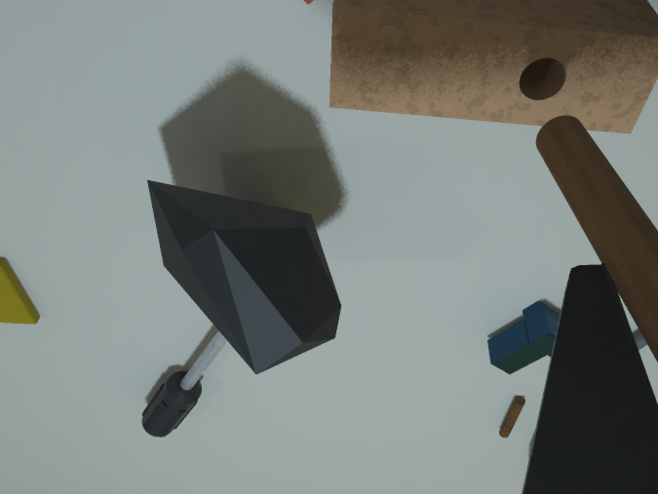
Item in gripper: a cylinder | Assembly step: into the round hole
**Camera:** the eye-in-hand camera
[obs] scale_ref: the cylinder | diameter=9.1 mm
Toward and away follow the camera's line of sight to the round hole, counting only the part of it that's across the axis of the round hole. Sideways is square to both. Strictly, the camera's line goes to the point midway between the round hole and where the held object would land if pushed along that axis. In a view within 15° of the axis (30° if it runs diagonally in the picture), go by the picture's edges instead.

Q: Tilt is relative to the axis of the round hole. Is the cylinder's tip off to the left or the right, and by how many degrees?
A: The left, 7°

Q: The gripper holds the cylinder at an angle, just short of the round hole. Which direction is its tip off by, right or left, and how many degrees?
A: Left, 7 degrees

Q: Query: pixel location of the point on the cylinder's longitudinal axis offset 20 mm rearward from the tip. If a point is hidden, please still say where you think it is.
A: (596,195)

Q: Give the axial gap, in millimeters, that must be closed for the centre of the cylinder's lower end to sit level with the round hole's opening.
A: 21 mm

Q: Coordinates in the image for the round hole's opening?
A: (542,79)

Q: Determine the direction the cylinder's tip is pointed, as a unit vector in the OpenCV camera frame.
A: [-0.09, -0.69, 0.72]

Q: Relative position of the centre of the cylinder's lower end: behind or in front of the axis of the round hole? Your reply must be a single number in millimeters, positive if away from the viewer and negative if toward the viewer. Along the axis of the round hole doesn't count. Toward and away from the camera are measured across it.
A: 0

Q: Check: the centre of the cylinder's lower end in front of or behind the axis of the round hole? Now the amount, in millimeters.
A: 0 mm

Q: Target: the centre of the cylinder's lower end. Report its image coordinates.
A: (557,134)

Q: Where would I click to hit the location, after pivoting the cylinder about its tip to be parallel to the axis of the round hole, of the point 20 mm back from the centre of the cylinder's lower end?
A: (581,201)

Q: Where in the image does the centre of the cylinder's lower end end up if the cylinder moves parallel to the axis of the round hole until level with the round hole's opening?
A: (538,79)

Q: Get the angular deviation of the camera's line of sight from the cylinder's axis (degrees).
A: 37
